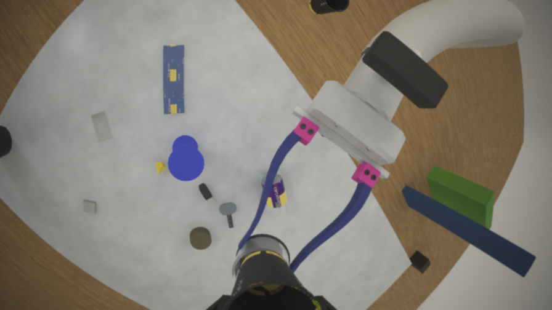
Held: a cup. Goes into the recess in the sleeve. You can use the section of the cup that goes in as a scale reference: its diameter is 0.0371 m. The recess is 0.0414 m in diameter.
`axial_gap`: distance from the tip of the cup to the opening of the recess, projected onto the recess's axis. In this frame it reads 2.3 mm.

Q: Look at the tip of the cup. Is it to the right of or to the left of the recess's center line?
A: Right
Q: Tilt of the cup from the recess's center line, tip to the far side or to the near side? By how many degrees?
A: 1° to the far side
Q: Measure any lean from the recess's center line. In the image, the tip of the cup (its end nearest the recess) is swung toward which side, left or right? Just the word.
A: left
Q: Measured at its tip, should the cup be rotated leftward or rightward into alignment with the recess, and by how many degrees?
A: Rightward, 7°
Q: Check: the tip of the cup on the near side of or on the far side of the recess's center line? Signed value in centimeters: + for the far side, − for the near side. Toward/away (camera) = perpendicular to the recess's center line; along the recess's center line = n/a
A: -0.34
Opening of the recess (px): (260, 274)
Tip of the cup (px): (264, 272)
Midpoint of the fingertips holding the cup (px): (272, 302)
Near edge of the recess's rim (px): (263, 250)
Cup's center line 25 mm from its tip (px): (266, 287)
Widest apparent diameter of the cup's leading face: 48 px
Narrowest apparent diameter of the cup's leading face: 41 px
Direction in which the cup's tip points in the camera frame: [-0.11, 0.01, 0.99]
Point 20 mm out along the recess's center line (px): (258, 286)
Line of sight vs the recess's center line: 28°
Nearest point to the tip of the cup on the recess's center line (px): (260, 275)
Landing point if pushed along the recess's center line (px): (264, 270)
